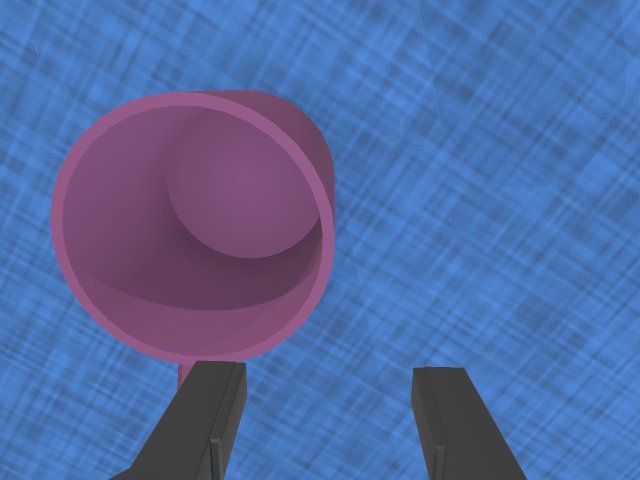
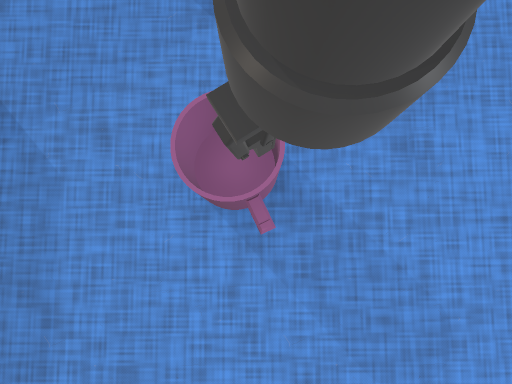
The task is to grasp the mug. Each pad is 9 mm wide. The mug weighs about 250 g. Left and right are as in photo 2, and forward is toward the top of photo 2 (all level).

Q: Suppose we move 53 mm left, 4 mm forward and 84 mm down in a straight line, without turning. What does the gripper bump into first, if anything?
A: The mug
